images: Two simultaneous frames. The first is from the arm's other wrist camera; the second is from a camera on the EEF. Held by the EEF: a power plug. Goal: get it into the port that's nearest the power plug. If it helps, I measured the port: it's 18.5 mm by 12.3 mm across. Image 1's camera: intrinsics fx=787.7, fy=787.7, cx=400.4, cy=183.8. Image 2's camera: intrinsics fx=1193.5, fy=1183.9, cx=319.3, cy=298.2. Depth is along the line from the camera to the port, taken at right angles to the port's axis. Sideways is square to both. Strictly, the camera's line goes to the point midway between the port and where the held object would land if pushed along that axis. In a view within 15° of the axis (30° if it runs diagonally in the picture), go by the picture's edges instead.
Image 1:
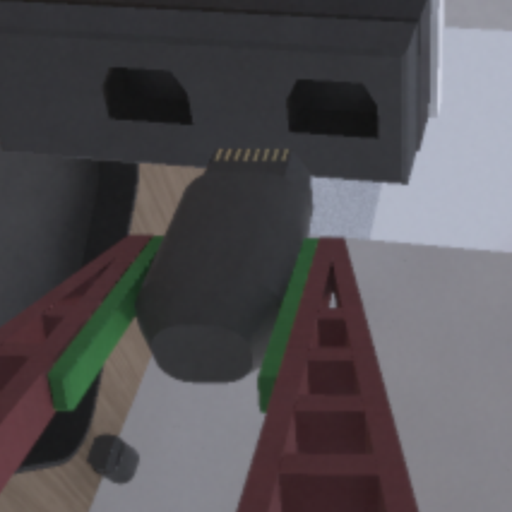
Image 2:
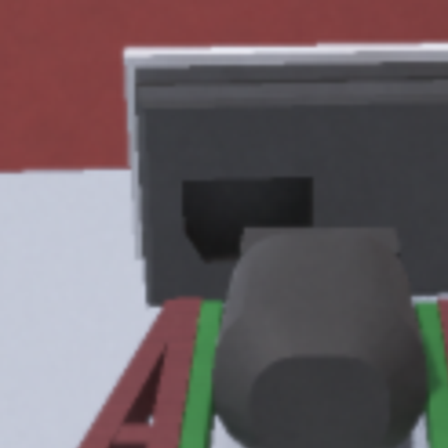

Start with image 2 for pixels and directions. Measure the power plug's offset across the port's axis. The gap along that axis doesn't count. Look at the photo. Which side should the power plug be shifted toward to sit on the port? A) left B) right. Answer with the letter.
A

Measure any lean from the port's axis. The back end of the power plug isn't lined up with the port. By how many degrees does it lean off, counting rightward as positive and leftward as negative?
-7°

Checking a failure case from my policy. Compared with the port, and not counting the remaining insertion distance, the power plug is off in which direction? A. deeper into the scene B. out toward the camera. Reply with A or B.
A
